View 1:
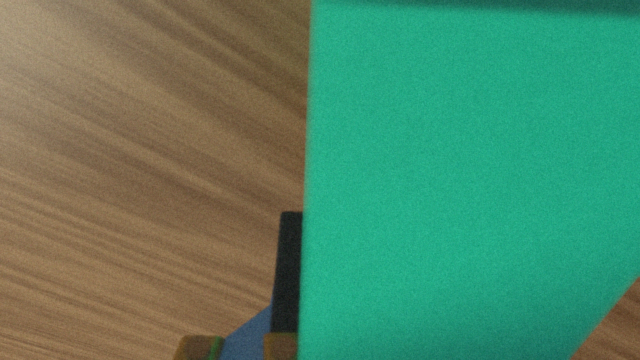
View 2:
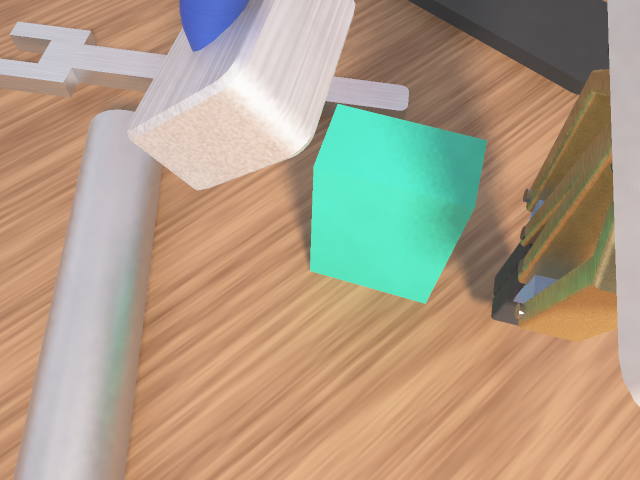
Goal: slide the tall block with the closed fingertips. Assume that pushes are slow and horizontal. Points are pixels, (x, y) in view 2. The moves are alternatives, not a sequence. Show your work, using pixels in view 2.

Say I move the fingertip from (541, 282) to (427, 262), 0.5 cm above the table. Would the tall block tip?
Center of mass: (386, 214)
The push is 0.5 cm up, and the edge of the base is 2.5 cm past the center of mass.
Tipping takes table friction over about 5.0, and most tables have less.
Answer: No

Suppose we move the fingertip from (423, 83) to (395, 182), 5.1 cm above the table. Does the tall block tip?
Center of mass: (386, 214)
The push is 5.1 cm up, and the edge of the base is 1.3 cm past the center of mass.
Tipping takes table friction over about 0.3, and most tables have more.
Answer: Yes

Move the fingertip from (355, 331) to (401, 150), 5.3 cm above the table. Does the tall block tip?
Center of mass: (386, 214)
The push is 5.3 cm up, and the edge of the base is 1.3 cm past the center of mass.
Tipping takes table friction over about 0.2, and most tables have more.
Answer: Yes.

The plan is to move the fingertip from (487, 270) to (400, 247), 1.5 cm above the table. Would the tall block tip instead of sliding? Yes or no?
Center of mass: (386, 214)
The push is 1.5 cm up, and the edge of the base is 2.4 cm past the center of mass.
Tipping takes table friction over about 1.6, and most tables have less.
Answer: No

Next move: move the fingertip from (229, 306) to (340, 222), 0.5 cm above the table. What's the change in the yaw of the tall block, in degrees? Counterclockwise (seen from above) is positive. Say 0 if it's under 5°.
Center of mass: (386, 214)
Looking along the push, its line passes 2.0 cm left of the center of mass.
Pushing on the left turns it clockwise.
Answer: -30
